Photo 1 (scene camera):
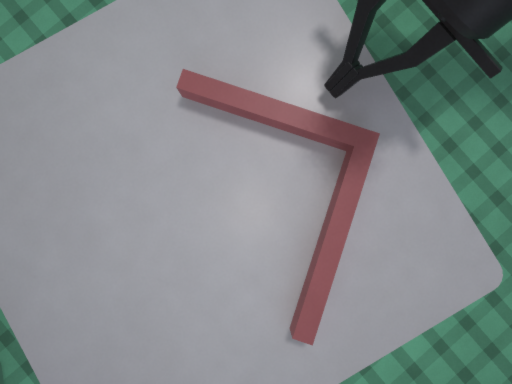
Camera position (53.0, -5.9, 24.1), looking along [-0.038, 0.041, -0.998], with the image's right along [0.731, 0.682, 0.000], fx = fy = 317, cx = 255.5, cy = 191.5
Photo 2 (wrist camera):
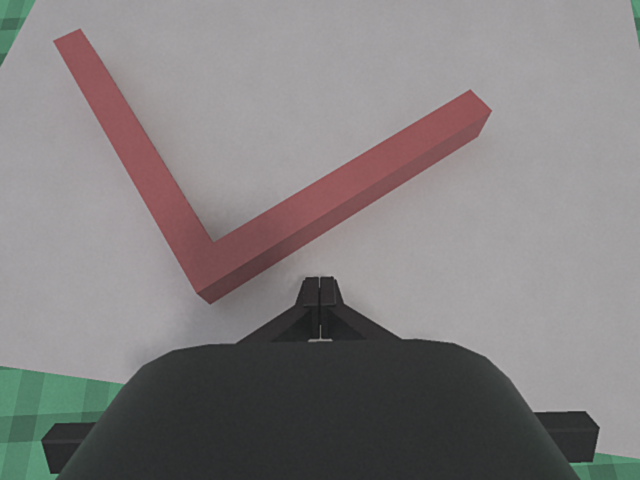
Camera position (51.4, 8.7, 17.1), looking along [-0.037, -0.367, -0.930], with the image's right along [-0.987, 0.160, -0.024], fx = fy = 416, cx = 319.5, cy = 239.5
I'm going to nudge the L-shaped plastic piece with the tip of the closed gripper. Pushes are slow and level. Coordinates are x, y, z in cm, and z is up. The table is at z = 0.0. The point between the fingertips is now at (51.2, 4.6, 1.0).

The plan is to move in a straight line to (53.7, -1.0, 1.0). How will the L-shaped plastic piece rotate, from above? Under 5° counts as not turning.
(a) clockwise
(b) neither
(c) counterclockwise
b

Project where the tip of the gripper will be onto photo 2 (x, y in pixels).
(243, 180)

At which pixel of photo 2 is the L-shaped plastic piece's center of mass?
(238, 167)

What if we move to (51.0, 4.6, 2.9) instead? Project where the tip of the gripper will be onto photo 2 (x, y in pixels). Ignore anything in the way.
(322, 277)

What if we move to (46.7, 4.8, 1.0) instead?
(431, 278)

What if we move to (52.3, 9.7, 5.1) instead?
(304, 449)

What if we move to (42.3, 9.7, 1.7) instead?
(597, 387)

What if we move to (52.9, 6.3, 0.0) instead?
(285, 346)

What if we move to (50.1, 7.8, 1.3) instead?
(363, 371)

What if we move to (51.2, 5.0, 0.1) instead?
(322, 307)
